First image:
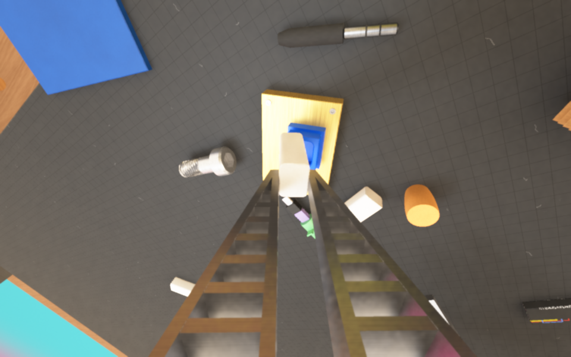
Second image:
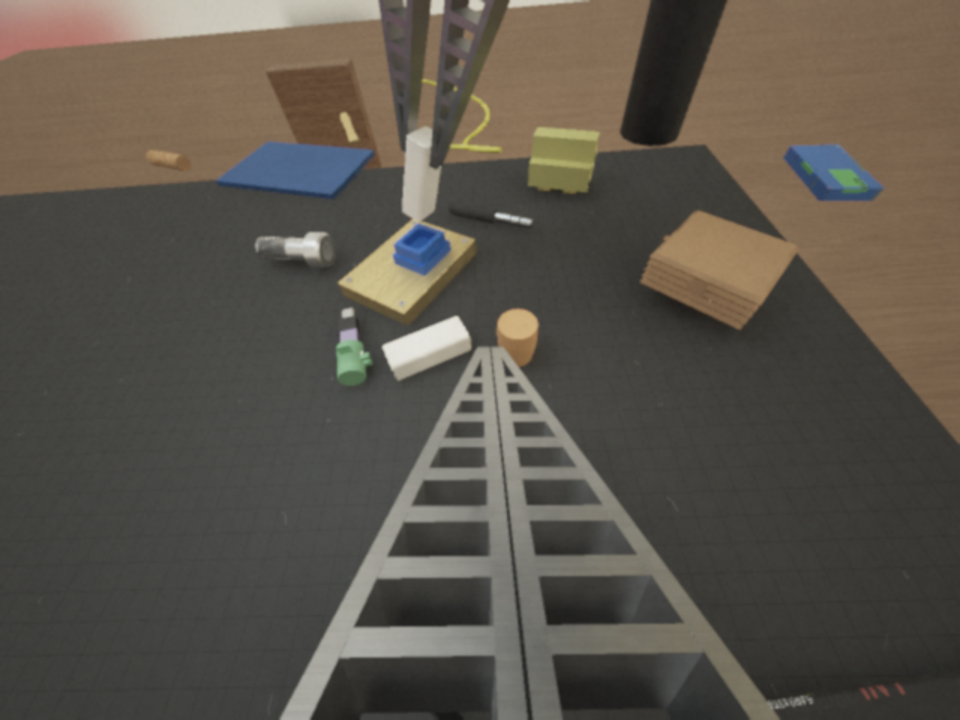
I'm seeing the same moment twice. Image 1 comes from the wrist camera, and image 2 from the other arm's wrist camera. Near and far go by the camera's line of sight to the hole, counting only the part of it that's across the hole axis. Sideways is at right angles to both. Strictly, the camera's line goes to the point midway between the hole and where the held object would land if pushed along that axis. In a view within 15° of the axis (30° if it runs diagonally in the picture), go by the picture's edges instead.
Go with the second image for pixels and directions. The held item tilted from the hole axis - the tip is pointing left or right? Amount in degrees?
left, 15.9 degrees
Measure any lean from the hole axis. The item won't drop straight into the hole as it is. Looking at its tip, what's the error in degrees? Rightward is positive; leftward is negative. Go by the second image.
-15.9°
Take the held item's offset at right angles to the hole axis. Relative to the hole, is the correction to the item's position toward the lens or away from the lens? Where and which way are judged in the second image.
Toward the lens
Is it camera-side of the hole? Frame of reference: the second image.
No.
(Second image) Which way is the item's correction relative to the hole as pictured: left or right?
Left
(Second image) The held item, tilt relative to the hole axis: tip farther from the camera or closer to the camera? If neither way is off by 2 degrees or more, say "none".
farther
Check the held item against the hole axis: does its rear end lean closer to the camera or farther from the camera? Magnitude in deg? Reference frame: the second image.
closer, 6.8 degrees
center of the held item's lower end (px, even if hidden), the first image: [290, 146]
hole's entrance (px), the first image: [301, 153]
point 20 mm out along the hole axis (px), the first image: [294, 168]
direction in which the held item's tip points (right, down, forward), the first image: [-0.02, -0.48, 0.88]
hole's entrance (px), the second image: [418, 237]
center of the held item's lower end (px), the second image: [418, 210]
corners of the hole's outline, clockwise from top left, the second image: [400, 242], [418, 226], [436, 232], [419, 249]
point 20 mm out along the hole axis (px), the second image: [412, 209]
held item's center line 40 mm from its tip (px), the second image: [425, 147]
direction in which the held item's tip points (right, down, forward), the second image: [-0.24, 0.52, 0.82]
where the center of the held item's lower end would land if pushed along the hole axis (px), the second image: [422, 226]
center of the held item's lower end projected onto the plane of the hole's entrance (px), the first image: [294, 138]
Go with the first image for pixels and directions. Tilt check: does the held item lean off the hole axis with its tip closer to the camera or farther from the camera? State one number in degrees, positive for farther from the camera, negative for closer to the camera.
11.8
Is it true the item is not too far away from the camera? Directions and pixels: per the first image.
Yes
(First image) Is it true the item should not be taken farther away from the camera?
No
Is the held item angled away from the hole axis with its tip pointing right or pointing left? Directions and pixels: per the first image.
left
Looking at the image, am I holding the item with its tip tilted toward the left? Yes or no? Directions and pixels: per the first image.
Yes
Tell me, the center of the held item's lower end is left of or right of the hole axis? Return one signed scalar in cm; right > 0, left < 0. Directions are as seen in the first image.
-0.9
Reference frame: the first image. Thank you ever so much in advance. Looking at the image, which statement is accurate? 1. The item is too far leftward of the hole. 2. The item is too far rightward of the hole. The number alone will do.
1
